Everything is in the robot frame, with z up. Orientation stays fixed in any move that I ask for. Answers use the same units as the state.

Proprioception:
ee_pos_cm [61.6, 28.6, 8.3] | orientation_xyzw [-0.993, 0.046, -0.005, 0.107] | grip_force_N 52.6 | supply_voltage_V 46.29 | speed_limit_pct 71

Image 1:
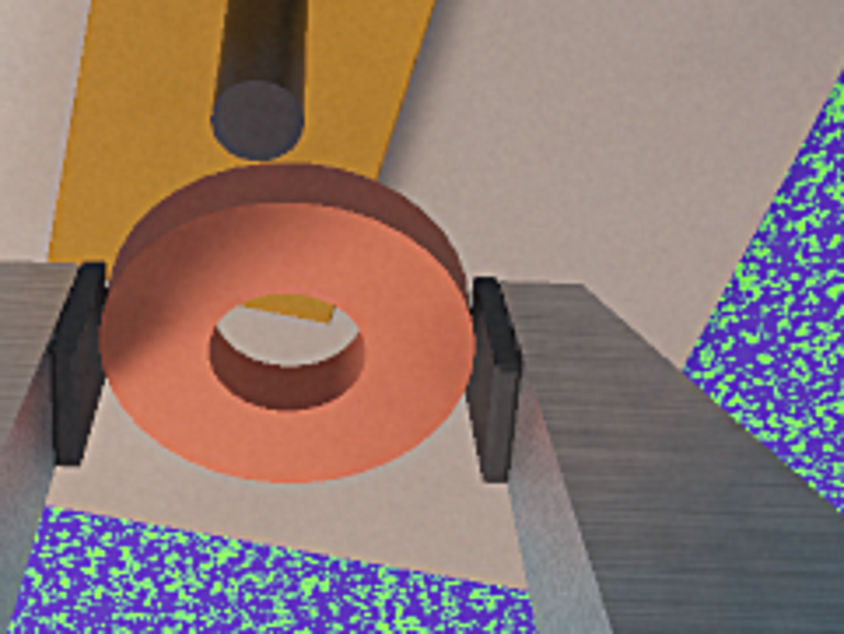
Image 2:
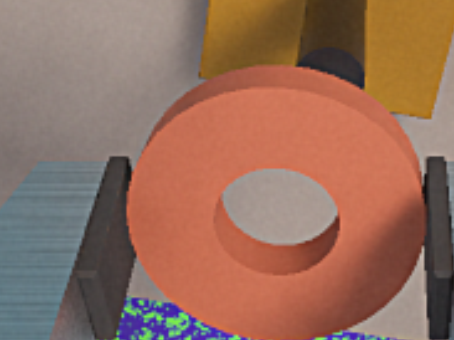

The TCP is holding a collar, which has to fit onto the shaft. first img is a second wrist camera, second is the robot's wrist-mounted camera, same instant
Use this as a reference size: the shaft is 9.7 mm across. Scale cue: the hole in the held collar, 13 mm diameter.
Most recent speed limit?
71%

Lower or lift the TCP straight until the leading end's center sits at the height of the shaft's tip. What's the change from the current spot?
[0.0, 0.0, -3.0]
